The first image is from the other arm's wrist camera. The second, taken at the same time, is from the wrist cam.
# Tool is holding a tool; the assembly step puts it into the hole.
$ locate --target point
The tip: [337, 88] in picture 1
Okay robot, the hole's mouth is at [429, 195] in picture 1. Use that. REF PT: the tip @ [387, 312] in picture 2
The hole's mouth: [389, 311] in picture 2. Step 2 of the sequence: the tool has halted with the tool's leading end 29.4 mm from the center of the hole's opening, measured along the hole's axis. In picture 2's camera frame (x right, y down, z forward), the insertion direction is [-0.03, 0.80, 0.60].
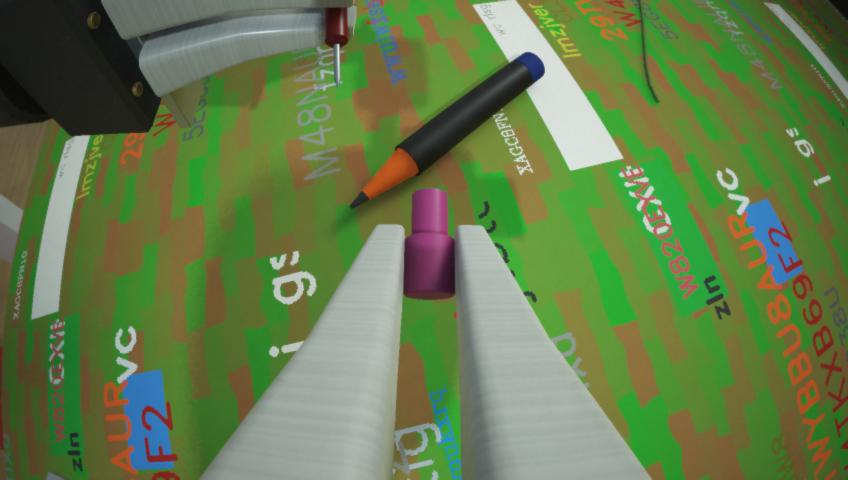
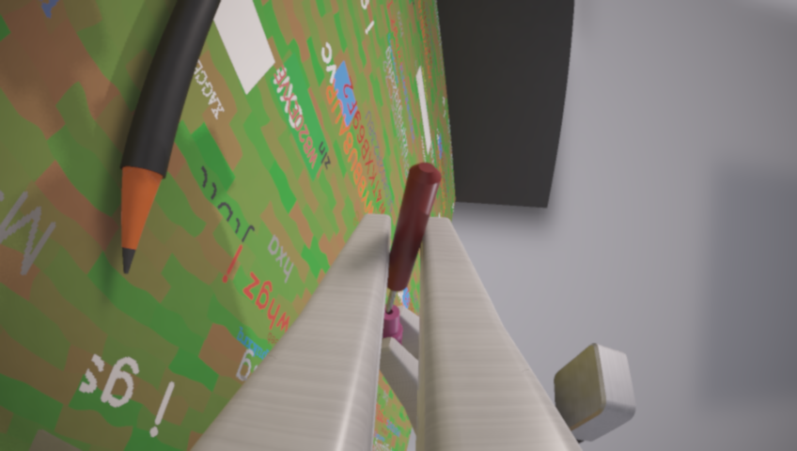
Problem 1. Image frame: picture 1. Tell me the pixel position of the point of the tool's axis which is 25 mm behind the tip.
[336, 17]

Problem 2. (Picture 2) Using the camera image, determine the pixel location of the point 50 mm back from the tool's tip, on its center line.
[423, 180]

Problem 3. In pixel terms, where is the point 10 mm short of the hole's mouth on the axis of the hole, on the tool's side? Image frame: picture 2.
[389, 294]

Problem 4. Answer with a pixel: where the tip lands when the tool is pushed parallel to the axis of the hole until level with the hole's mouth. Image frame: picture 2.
[386, 364]

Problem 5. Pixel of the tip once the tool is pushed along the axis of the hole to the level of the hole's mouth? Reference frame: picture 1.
[324, 187]

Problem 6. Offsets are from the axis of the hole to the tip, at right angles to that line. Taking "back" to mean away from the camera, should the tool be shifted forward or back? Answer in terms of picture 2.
back

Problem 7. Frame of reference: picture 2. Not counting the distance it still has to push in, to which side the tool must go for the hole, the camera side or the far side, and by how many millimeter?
To the far side, 24.9 mm.

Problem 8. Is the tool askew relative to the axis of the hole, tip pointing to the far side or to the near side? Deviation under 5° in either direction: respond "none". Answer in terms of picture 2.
far side

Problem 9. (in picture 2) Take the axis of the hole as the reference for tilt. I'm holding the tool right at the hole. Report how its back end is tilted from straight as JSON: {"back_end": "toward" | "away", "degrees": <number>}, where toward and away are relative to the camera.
{"back_end": "toward", "degrees": 8.7}

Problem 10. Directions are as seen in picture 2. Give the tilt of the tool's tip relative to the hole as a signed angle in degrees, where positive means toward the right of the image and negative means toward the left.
-7.8°

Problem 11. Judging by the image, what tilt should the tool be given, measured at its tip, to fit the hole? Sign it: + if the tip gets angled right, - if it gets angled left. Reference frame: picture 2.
7.8°

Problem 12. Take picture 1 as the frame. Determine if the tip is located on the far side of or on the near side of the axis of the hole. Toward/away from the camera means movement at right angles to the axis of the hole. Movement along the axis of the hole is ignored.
near side

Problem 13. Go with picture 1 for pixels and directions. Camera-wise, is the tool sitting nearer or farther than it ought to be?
nearer

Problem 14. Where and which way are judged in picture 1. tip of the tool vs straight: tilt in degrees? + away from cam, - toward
+8.4°

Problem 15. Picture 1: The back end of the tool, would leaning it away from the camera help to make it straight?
Yes

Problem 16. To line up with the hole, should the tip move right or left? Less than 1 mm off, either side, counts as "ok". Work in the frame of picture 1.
right

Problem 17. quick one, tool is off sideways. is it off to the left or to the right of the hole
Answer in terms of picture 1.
to the left
